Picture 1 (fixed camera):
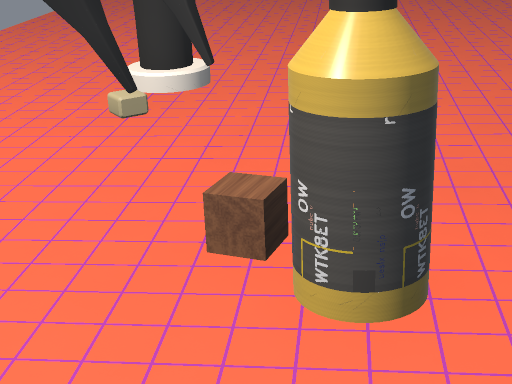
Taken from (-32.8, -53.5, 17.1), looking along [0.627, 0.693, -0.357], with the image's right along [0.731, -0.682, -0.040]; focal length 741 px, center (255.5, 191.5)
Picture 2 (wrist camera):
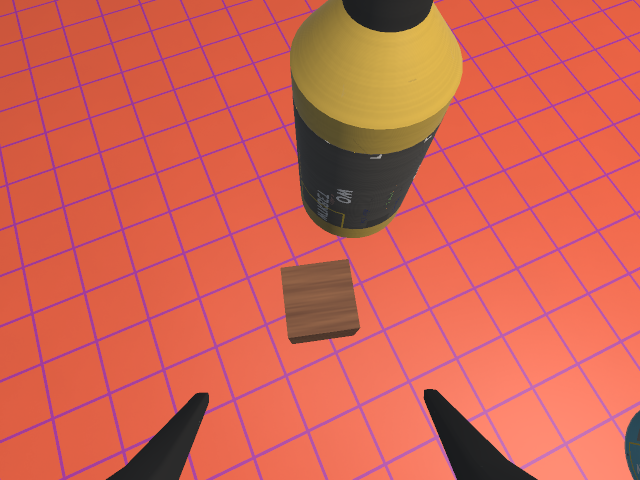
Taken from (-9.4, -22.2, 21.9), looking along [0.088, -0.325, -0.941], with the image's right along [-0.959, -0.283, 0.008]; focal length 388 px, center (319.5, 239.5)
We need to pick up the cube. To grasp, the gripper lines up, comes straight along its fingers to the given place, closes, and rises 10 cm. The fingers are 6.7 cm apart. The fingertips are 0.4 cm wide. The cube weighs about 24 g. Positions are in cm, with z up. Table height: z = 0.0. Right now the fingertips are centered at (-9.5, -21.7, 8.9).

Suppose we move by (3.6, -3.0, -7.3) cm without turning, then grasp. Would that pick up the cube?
No.

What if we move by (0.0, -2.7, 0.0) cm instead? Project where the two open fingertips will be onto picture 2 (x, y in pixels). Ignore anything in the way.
(239, 312) and (439, 310)

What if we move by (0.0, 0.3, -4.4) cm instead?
(233, 400) and (394, 398)

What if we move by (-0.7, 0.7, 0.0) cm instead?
(222, 430) and (442, 426)

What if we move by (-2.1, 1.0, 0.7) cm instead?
(260, 456) and (496, 452)

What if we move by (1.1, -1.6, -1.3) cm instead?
(205, 340) and (392, 337)

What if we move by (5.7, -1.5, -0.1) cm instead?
(69, 299) and (268, 297)

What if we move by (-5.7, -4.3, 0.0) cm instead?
(416, 315) and (614, 312)
